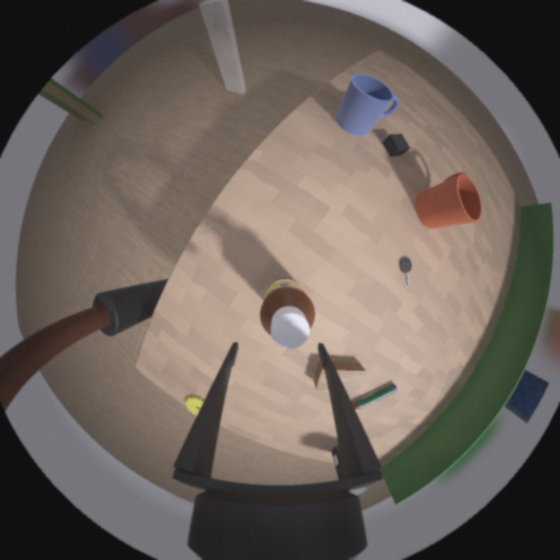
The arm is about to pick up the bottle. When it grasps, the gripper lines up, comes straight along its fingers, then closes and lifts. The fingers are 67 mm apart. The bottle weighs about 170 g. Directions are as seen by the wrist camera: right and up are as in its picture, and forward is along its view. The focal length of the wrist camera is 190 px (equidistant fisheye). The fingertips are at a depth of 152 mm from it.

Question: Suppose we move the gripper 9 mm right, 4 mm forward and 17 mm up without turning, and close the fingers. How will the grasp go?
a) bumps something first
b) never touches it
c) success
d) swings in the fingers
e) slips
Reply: c
